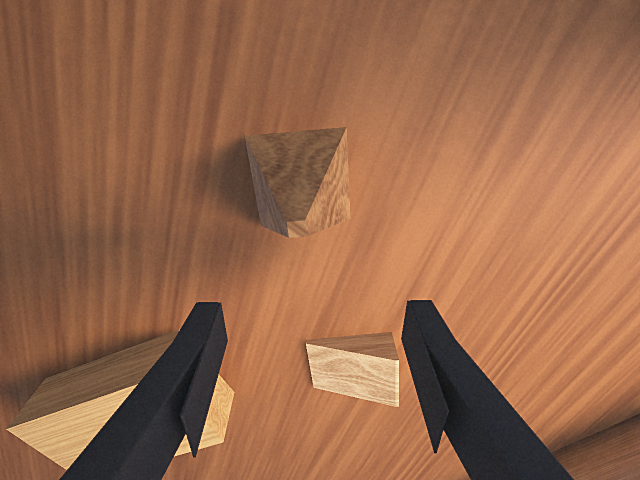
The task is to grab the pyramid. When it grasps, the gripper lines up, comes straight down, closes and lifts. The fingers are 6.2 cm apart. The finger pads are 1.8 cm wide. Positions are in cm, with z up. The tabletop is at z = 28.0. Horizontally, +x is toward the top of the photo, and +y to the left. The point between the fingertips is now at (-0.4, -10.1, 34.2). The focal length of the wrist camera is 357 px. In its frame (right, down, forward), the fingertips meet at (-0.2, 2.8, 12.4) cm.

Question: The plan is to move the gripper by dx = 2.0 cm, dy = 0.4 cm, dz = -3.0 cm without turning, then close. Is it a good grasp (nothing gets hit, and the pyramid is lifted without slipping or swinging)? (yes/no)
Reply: yes

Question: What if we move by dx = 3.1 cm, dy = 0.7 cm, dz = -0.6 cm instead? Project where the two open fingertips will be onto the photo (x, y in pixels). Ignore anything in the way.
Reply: (195, 235) and (390, 234)

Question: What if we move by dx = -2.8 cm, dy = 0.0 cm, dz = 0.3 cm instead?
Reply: (233, 382) and (396, 380)

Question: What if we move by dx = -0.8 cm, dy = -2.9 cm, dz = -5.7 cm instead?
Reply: (311, 252) and (435, 251)

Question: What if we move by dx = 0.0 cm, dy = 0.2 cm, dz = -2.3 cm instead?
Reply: (231, 281) and (385, 280)

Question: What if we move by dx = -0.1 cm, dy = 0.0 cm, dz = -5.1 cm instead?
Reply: (248, 248) and (379, 247)

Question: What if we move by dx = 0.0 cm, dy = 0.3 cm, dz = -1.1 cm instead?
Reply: (221, 302) and (388, 300)

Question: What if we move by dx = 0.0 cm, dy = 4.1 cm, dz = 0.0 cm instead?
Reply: (104, 323) and (285, 321)
